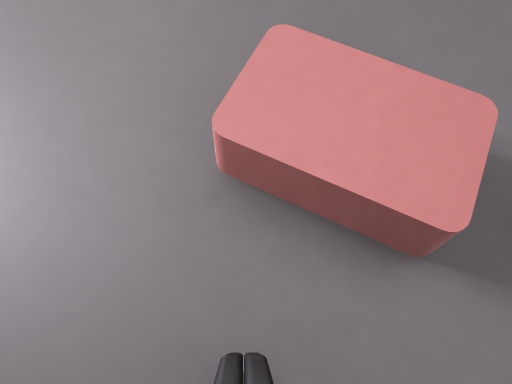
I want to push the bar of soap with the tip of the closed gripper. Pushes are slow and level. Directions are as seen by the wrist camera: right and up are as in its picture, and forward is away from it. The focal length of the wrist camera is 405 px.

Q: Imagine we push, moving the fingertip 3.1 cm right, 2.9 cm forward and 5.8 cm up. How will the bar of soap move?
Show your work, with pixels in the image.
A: The push goes from (243, 363) to (333, 166).
In the image, it goes mostly up.
The center of mass is at (348, 135).
The push's line passes through the center of mass.
Pushing up, through the center of mass, slides it with almost no turn.
Answer: It slides along with almost no turn.

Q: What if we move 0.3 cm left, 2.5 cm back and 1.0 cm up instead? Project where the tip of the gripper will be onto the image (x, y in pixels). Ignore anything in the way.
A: (227, 364)

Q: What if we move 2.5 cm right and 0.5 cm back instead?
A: (333, 370)
